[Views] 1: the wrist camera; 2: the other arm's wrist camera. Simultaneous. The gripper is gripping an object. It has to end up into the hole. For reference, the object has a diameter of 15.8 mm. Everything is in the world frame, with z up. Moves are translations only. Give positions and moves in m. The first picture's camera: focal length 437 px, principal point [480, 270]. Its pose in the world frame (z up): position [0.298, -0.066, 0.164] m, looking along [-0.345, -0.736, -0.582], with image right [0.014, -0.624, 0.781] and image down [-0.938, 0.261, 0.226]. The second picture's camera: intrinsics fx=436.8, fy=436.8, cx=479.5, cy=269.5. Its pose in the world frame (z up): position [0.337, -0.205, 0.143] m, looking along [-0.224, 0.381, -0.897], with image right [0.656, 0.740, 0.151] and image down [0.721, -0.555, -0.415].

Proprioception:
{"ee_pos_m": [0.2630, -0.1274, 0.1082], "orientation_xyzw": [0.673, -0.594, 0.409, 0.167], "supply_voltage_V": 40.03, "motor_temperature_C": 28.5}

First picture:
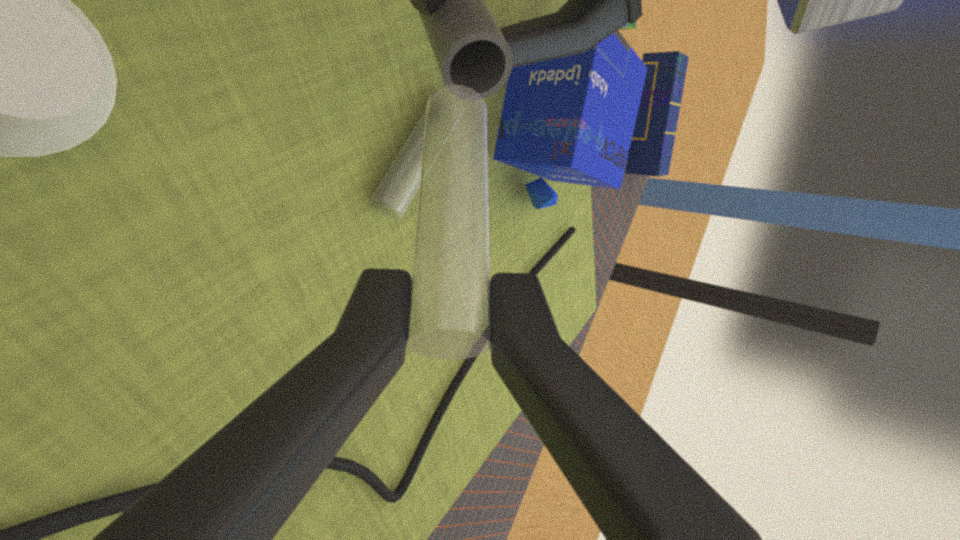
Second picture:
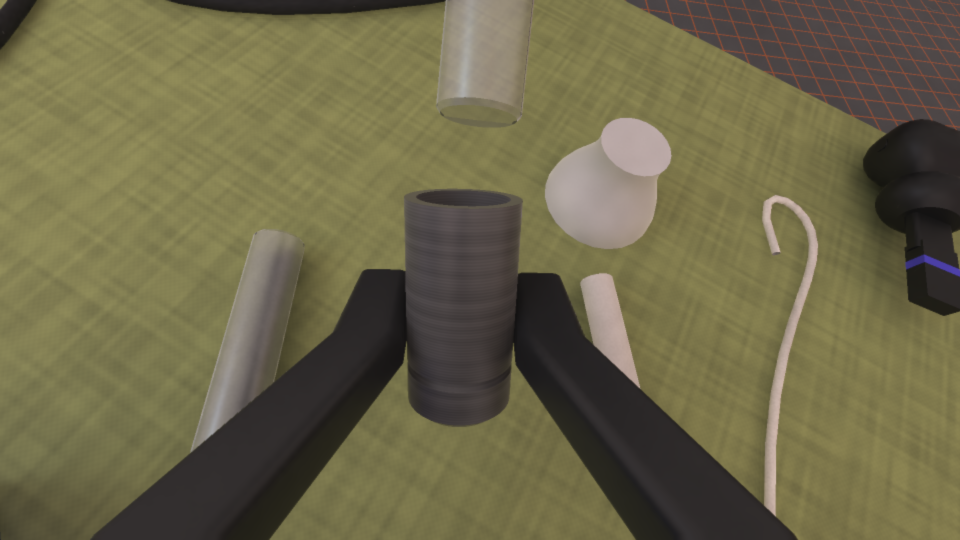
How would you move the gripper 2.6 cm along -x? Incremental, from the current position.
[-0.0260, 0.0000, 0.0000]
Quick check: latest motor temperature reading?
28.5 C
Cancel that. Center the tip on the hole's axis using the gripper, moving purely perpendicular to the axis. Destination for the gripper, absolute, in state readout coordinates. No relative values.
[0.2657, -0.1339, 0.1146]
